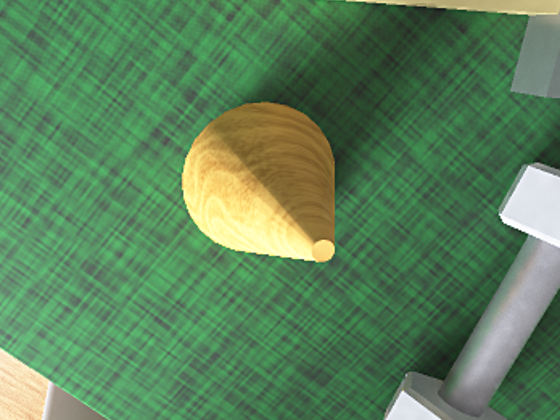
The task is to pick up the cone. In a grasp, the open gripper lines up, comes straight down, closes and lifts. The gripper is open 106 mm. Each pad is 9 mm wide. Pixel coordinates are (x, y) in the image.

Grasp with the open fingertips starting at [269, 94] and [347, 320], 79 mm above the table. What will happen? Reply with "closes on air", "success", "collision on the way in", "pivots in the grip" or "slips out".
success
